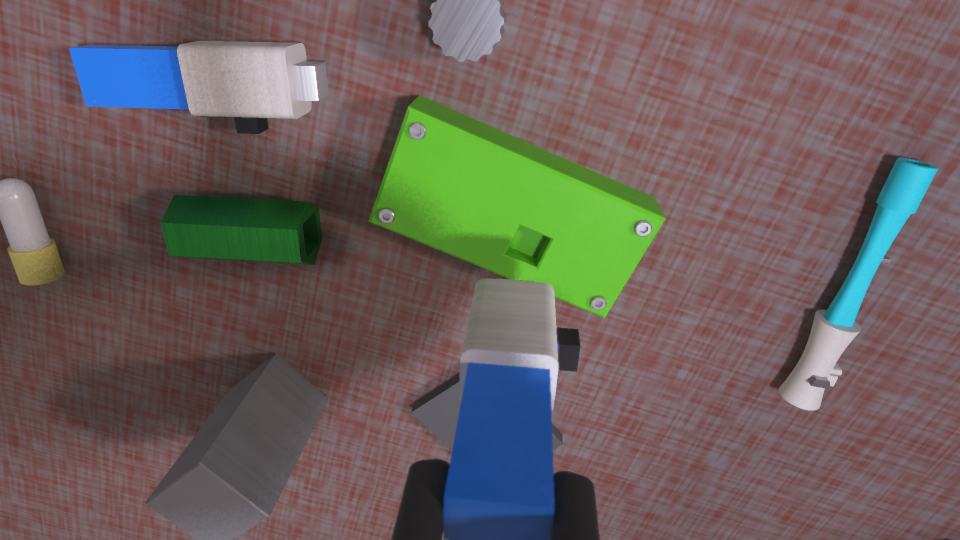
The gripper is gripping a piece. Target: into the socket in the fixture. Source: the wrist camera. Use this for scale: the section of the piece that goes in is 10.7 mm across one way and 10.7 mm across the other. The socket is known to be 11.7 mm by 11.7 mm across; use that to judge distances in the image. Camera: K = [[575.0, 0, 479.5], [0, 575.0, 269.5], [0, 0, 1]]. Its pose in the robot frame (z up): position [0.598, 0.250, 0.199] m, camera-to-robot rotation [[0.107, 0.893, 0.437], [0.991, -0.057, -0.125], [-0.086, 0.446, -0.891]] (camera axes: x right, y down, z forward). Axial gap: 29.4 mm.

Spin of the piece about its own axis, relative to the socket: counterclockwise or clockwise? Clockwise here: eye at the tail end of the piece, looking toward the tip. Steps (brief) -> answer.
Across its tip, its midline runs from (496, 293) to (531, 296)
Matched to the socket, that would run from (498, 288) to (529, 301)
So it's rolled about 20° counterclockwise
Answer: Counterclockwise
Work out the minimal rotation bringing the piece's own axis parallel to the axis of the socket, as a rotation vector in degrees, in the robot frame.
[0, 0, 0]
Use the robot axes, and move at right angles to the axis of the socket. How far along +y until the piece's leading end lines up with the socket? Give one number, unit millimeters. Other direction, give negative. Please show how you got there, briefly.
Move right ≈ 3.6 mm, along [0.12, 0.99, 0.00]
Move to the far side ≈ -2.4 mm, along [0.99, -0.12, 0.00]
y: 3.6 × 0.99 + -2.4 × -0.12 = 3.9 mm
Answer: 3.9
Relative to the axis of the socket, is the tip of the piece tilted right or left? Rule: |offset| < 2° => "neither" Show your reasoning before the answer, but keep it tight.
Tip at (514, 294)
50 mm back along its center line: (505, 406)
If it were straight, that would be at (506, 406)
The difference has a component of 0.5 px left
At about 4.6 px/mm, that's 0.5 / 4.6 = 0.1 mm
Its tail end leans asin(0.1 / 50) = 0° that way
Answer: neither
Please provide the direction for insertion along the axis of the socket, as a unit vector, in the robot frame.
[0.00, 0.00, -1.00]
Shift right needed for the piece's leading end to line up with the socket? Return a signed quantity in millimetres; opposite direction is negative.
3.6
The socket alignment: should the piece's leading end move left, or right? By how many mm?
3.6 mm right
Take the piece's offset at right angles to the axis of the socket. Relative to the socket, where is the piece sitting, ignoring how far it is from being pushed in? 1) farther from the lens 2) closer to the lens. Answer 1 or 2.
1
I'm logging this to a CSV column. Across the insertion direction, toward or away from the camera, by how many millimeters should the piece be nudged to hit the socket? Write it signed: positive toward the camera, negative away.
2.4
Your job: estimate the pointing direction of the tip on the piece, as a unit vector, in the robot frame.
[0.00, 0.00, -1.00]
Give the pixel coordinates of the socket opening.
(528, 247)
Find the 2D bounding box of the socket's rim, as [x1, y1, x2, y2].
[505, 225, 551, 267]
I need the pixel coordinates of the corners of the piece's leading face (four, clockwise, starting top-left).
(497, 278), (532, 280), (530, 311), (496, 308)
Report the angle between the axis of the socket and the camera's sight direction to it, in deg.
24
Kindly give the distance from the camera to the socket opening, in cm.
19.5 cm
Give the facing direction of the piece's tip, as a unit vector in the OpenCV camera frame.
[0.09, -0.45, 0.89]
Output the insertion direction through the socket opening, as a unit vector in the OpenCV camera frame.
[0.09, -0.45, 0.89]
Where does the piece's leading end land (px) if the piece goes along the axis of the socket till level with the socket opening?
(517, 253)
